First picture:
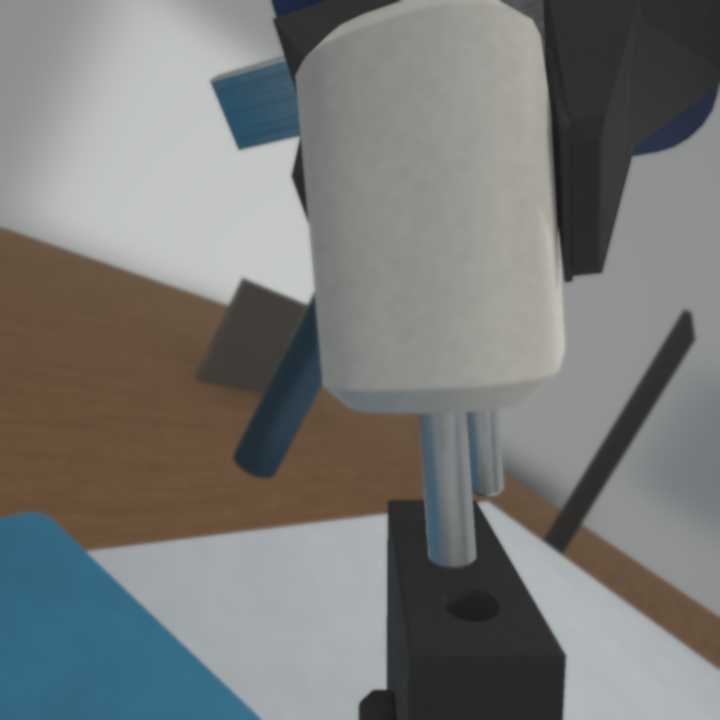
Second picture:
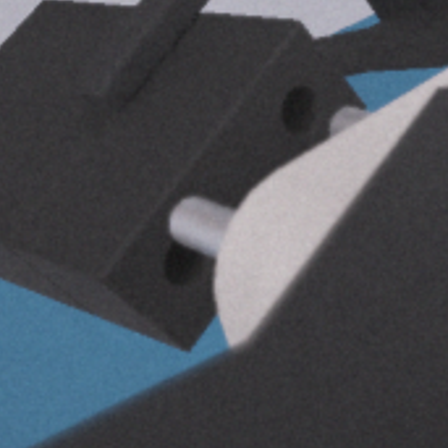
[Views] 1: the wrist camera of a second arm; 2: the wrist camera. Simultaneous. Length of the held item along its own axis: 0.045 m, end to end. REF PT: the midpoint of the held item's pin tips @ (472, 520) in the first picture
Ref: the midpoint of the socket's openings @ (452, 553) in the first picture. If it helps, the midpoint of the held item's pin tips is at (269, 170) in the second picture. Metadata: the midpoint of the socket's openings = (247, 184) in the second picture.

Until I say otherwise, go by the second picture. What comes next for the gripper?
Swing the held item's rear end 5 degrees toward the top of the picture and 3 degrees nearer to the camera, pivoting on its tip. Twist it 23 degrees anticlockwise, as seen from its rear end. Move the held item 1.7 mm toward the bottom of the picture and 1.2 mm further from the camera. Then guide it straight in.
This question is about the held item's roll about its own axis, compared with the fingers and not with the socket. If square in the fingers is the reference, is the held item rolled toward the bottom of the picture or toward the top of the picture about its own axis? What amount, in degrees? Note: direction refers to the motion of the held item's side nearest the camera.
3 degrees up
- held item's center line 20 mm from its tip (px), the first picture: (459, 338)
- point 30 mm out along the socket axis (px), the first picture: (458, 284)
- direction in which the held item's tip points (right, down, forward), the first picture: [0.08, 0.99, 0.07]
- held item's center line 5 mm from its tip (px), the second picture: (305, 182)
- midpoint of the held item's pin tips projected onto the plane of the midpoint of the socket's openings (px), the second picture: (241, 164)
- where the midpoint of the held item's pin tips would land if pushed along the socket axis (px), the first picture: (471, 557)
